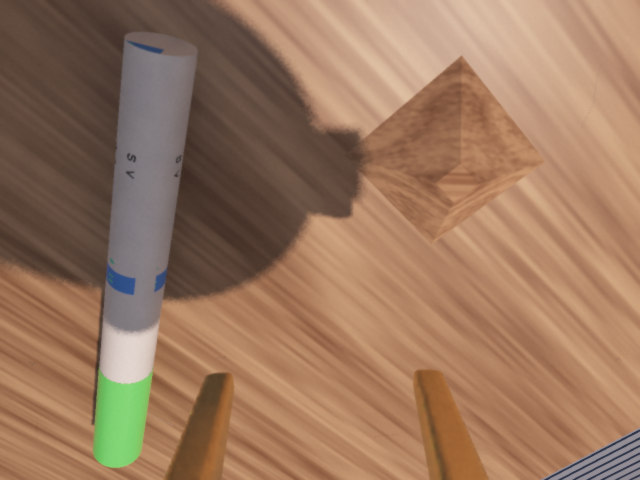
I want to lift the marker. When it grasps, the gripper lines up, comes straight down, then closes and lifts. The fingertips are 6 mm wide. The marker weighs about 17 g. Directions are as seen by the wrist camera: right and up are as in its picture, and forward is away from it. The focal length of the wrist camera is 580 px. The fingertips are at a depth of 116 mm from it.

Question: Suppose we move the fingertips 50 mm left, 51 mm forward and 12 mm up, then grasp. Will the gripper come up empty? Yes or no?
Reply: No

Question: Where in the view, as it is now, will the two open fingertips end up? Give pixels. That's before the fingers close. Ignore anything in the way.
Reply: [85, 295] and [210, 293]

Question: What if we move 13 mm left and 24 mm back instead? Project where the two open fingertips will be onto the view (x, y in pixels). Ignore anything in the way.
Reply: [126, 419] and [353, 415]

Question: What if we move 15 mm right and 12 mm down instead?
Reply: [307, 441] and [487, 438]
